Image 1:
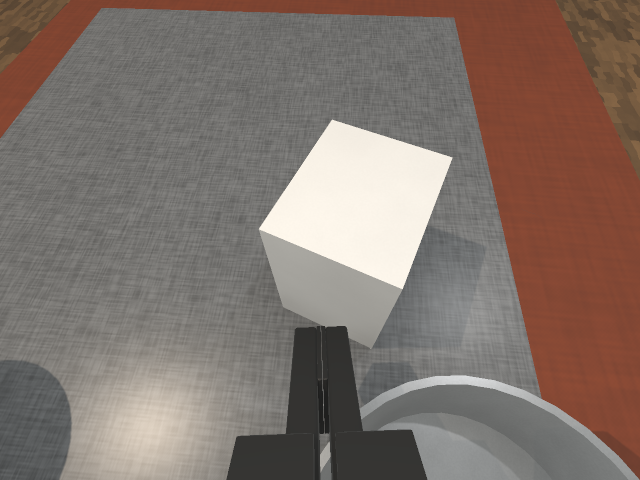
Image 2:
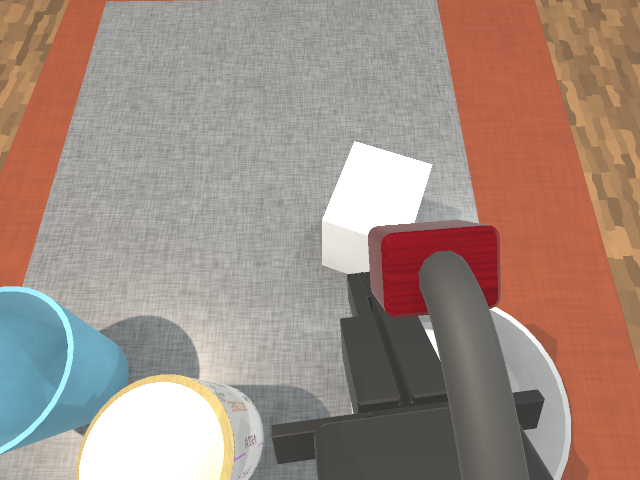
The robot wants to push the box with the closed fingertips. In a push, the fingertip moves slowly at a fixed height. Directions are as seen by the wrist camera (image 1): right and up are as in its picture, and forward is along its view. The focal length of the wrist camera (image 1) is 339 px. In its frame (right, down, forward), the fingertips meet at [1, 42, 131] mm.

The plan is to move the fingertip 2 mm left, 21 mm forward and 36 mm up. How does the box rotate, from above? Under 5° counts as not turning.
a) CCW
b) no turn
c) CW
c

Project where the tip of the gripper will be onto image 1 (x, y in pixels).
[316, 255]

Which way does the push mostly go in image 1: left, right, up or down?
up

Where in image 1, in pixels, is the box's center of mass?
[353, 244]

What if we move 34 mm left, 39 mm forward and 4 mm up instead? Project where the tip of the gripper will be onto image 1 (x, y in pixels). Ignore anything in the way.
[253, 317]

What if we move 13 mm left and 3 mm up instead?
[289, 343]

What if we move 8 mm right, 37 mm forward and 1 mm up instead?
[336, 324]
